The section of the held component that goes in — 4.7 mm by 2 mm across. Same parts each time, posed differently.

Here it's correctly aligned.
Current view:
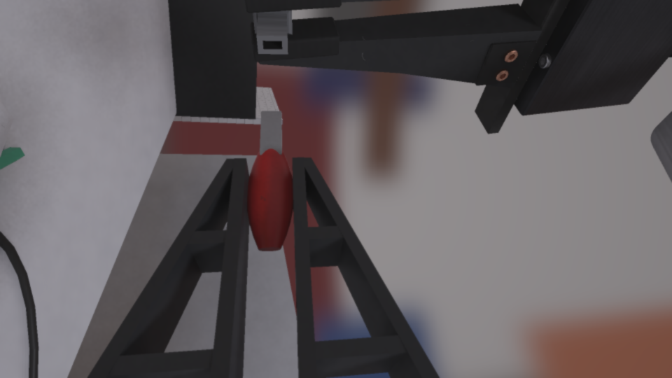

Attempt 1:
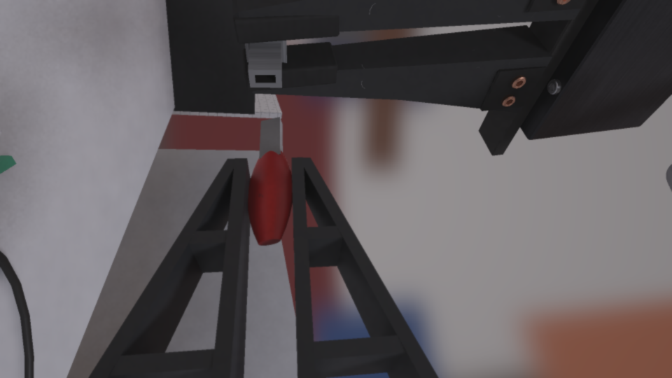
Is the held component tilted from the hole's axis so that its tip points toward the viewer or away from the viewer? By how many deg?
away, 9 degrees
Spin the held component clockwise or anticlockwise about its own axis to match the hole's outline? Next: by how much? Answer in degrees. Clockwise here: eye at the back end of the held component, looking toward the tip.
clockwise, 14 degrees
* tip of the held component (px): (271, 122)
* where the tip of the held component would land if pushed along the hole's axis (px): (272, 80)

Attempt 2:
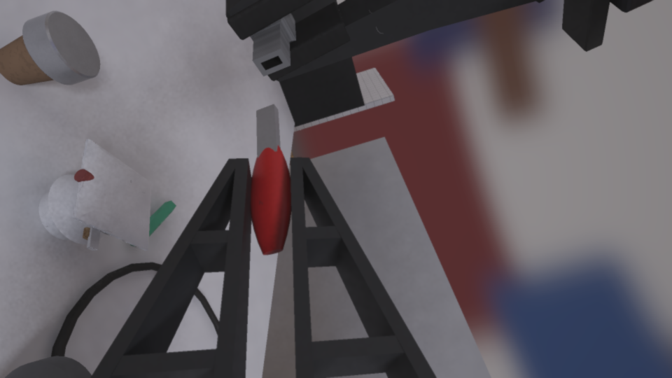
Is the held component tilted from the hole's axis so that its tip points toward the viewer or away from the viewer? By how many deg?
toward, 3 degrees
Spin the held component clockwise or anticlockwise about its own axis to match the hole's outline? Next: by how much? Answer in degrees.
anticlockwise, 1 degree
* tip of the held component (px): (267, 109)
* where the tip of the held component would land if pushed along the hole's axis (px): (267, 56)

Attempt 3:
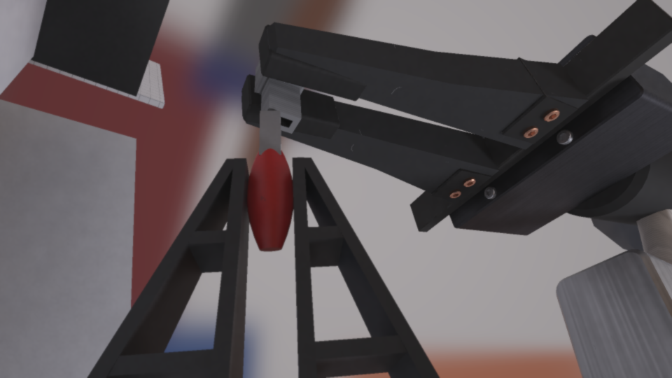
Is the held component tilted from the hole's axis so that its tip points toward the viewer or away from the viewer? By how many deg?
0 degrees
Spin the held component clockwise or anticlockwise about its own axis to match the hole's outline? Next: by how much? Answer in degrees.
clockwise, 25 degrees
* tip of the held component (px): (270, 113)
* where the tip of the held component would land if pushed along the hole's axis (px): (270, 111)

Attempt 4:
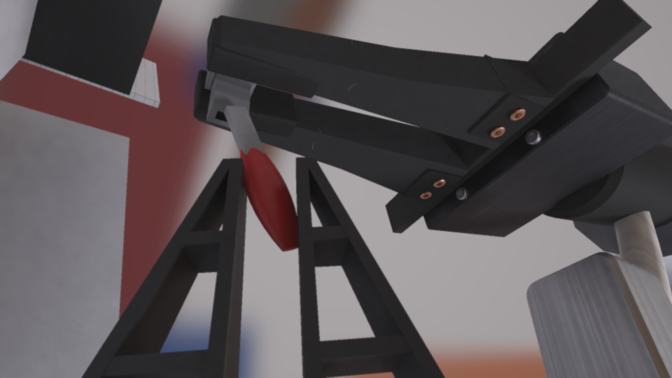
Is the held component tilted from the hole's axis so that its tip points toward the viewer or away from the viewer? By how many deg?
toward, 4 degrees
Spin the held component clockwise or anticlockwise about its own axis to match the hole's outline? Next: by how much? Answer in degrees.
clockwise, 1 degree
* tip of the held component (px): (234, 109)
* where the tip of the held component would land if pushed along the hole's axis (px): (235, 105)

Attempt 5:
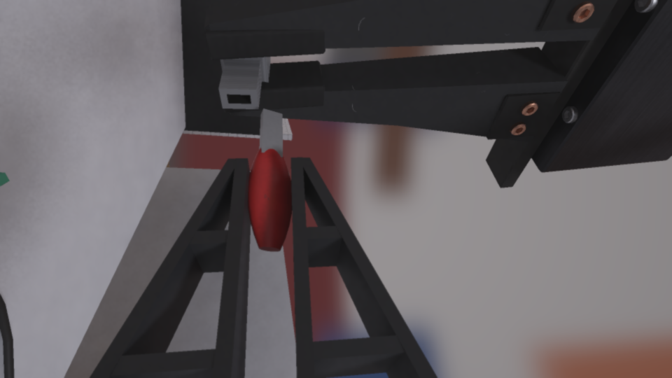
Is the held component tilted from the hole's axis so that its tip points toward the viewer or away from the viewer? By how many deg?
toward, 1 degree
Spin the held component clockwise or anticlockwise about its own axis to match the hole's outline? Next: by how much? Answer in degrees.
anticlockwise, 21 degrees
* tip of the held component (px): (271, 114)
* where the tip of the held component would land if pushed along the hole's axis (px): (272, 109)

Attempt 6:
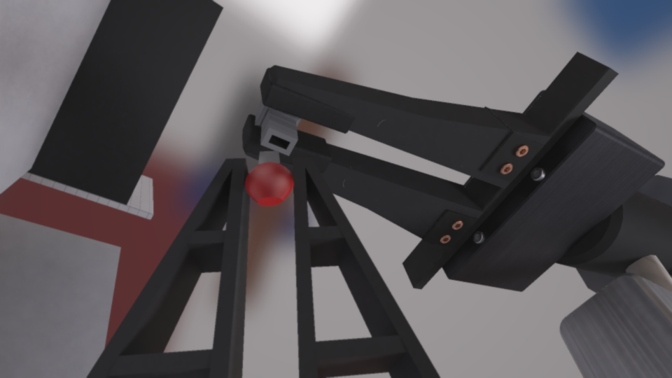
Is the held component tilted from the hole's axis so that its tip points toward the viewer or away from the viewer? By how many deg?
away, 19 degrees
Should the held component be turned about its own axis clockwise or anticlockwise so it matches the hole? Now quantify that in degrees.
clockwise, 27 degrees
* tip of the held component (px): (269, 154)
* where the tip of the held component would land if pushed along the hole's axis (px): (269, 140)

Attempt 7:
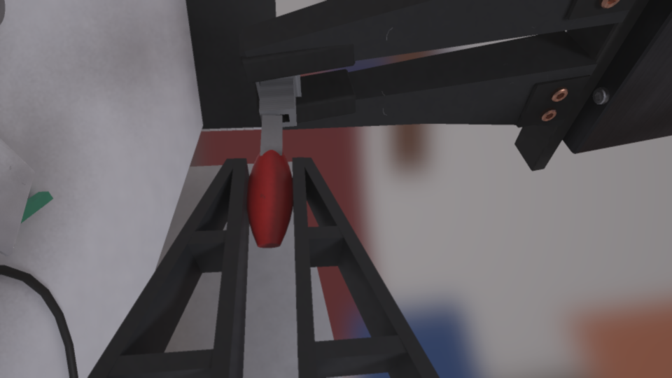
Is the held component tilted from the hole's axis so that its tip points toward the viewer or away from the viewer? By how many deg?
away, 4 degrees
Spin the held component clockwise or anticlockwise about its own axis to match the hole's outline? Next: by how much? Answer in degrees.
anticlockwise, 6 degrees
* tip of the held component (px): (272, 118)
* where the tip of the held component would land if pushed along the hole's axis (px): (272, 114)
